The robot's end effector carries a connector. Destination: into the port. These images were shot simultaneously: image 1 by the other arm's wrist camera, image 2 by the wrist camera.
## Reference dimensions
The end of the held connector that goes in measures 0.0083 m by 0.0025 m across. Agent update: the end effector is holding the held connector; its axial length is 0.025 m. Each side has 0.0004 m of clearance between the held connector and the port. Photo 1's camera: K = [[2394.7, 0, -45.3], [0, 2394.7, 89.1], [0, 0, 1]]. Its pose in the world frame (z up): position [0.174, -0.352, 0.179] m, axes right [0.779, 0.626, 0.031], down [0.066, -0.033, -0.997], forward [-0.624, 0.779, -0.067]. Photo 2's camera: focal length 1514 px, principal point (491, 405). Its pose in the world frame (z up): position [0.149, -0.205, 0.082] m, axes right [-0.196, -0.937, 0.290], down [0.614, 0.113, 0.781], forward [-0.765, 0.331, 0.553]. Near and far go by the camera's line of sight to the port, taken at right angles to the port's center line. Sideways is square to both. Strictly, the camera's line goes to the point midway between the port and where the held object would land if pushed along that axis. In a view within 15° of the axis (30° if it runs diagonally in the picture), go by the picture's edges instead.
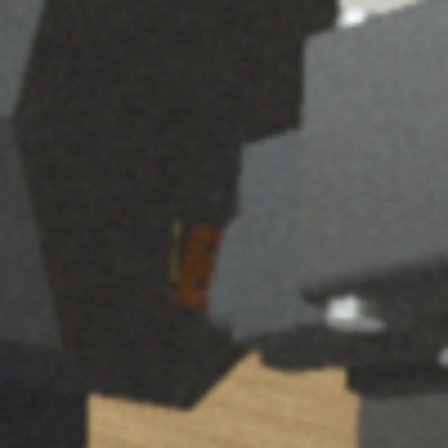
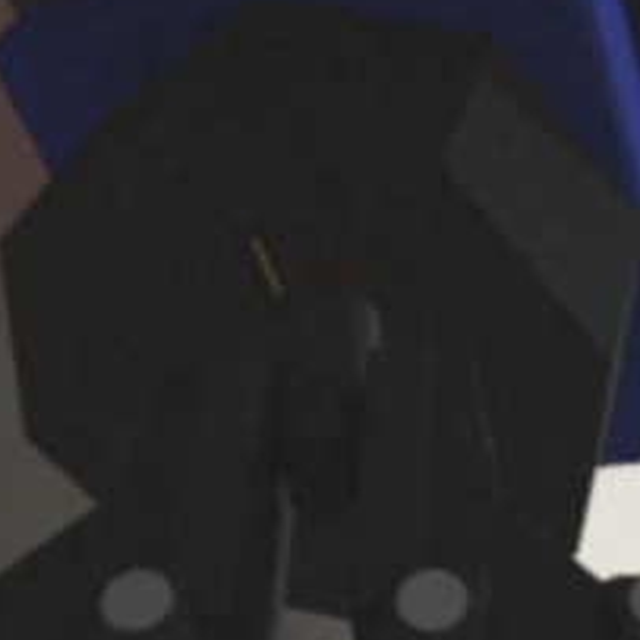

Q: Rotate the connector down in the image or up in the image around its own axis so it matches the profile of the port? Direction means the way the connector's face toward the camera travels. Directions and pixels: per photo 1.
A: Down

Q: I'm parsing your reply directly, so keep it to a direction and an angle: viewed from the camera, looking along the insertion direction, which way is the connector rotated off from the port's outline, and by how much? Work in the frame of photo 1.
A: clockwise 17°
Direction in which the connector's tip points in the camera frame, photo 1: [-0.63, -0.08, 0.77]
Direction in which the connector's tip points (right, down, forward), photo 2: [0.00, -0.57, 0.82]
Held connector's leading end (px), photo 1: (189, 264)
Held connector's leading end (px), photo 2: (343, 306)
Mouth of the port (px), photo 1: (181, 252)
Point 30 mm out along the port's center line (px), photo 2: (149, 474)

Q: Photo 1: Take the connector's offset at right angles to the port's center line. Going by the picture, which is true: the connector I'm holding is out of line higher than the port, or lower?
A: lower

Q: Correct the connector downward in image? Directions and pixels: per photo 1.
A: No
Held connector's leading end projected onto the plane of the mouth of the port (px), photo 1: (125, 256)

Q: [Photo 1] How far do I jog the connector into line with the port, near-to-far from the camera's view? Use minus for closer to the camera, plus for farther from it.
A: +11 mm
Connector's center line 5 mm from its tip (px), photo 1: (224, 271)
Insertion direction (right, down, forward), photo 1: [-0.78, -0.07, 0.62]

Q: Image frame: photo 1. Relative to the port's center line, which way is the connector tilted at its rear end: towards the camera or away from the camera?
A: Towards

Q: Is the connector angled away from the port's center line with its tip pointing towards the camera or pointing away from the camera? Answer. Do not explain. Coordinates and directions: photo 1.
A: Away
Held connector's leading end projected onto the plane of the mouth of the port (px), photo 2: (366, 259)
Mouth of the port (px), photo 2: (264, 271)
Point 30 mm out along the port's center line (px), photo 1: (435, 284)
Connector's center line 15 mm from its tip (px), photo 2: (328, 402)

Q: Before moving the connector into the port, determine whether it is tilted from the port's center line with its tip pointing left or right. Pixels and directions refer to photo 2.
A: Left

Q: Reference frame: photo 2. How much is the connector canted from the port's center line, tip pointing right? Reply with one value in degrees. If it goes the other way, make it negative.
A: -8

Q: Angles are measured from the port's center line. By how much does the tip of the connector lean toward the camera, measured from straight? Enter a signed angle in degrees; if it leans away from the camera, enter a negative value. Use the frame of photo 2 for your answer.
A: -9°

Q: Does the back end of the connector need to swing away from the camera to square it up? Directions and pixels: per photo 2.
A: Yes
